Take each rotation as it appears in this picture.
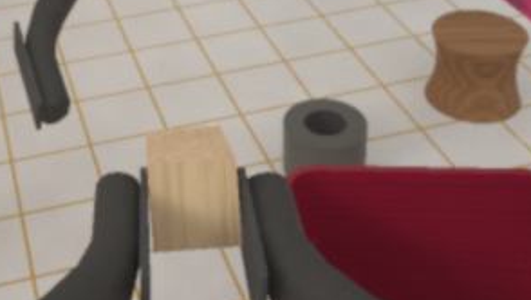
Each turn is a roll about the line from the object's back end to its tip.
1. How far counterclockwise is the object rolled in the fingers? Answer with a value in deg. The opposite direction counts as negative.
4
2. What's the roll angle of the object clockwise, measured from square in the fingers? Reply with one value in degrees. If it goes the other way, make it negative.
-4
